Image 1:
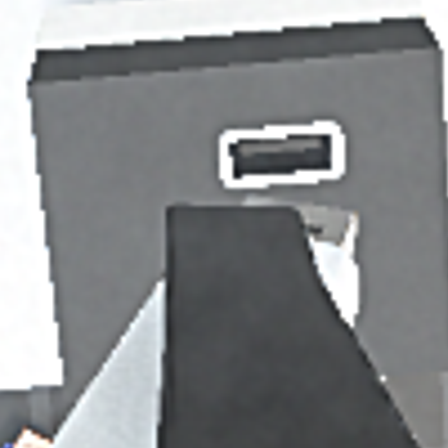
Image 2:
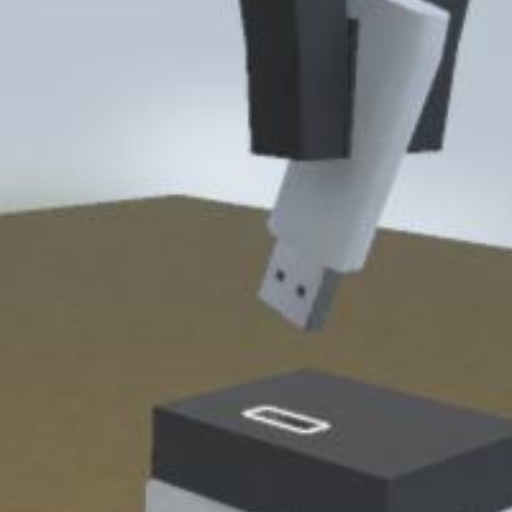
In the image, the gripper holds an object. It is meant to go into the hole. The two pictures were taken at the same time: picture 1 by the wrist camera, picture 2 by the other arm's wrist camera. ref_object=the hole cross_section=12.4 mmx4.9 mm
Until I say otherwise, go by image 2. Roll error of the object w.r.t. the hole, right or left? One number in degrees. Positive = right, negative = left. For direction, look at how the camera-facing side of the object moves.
-7

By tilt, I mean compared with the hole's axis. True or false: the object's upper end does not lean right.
false

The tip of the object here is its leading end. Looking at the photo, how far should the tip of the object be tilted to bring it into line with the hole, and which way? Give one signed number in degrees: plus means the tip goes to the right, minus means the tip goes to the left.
15°

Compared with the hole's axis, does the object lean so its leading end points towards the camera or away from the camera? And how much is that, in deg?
away, 11 degrees

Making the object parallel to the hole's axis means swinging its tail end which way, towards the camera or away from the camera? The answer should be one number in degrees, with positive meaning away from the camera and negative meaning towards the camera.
11

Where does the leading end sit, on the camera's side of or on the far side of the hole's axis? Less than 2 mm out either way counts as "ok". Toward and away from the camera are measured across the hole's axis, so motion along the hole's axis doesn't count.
ok
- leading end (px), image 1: [300, 221]
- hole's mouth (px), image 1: [281, 155]
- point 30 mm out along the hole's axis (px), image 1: [303, 268]
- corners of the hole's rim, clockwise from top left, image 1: [228, 140], [331, 131], [334, 169], [231, 179]
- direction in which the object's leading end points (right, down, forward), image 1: [0.31, -0.25, 0.92]
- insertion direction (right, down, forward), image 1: [0.00, -0.21, 0.98]
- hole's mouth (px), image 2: [285, 419]
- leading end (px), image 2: [289, 313]
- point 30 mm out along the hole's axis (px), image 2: [295, 243]
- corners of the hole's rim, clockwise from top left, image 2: [248, 414], [267, 408], [323, 425], [305, 431]
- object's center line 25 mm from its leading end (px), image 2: [339, 174]
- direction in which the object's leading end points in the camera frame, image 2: [-0.24, 0.85, 0.47]
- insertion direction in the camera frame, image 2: [-0.02, 0.96, 0.27]
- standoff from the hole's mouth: 18.2 mm
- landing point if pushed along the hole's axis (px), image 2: [283, 418]
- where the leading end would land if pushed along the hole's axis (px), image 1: [287, 157]
